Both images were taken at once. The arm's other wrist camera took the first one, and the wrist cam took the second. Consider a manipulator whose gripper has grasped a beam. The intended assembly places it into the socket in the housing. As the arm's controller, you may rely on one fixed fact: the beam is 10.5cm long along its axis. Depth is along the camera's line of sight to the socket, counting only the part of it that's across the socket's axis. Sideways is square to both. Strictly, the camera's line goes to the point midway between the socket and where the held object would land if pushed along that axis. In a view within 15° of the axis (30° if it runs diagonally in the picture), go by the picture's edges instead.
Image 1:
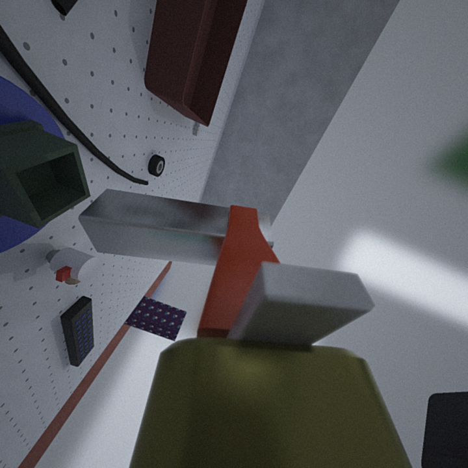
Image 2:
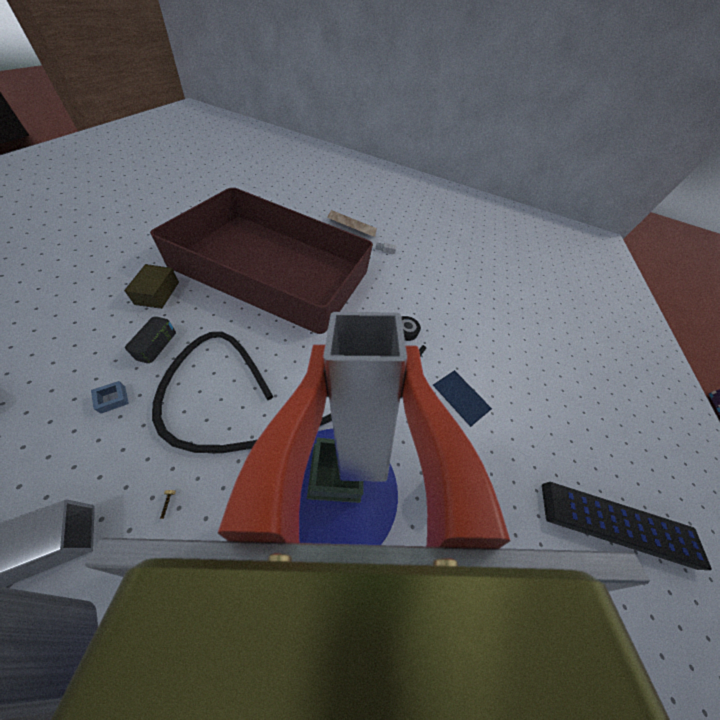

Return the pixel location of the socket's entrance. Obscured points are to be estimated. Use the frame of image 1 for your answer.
(57, 186)
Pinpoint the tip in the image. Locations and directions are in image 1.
(103, 220)
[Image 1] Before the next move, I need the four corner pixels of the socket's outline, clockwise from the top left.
(14, 172), (73, 151), (86, 194), (41, 220)
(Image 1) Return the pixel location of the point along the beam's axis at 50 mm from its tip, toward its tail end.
(183, 231)
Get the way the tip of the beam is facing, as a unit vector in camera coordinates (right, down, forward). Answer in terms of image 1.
[-0.99, -0.14, -0.10]
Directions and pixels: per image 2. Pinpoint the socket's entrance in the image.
(339, 464)
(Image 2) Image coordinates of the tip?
(363, 458)
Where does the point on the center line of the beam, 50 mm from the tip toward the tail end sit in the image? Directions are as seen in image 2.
(364, 414)
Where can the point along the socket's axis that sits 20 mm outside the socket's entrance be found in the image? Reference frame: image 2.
(342, 457)
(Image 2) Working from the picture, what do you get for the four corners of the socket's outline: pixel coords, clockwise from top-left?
(320, 442), (360, 445), (358, 488), (315, 485)
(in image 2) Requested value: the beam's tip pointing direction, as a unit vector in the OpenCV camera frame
[0.00, 0.72, 0.70]
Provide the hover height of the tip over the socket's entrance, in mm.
24.0 mm
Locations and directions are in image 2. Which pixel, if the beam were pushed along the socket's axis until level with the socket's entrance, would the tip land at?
(358, 466)
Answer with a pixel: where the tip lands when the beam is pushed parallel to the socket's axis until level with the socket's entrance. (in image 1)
(64, 205)
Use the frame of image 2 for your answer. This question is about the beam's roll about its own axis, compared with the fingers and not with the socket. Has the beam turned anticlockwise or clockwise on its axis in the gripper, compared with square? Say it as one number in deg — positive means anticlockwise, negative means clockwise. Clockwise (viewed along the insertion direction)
0
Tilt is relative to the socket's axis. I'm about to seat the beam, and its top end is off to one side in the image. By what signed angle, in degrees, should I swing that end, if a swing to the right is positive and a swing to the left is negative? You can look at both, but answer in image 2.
13°
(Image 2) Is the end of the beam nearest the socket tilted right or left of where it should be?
right
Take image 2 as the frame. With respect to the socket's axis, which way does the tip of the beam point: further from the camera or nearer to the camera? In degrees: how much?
Nearer, 6°
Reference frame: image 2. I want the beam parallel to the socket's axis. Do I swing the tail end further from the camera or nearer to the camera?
Nearer
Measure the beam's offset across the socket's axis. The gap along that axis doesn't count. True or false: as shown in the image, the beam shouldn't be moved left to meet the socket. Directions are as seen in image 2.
False
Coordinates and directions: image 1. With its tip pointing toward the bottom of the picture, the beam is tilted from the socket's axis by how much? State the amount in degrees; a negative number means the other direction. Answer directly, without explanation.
14
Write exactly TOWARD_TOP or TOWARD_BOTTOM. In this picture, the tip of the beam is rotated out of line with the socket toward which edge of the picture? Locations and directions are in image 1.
TOWARD_BOTTOM
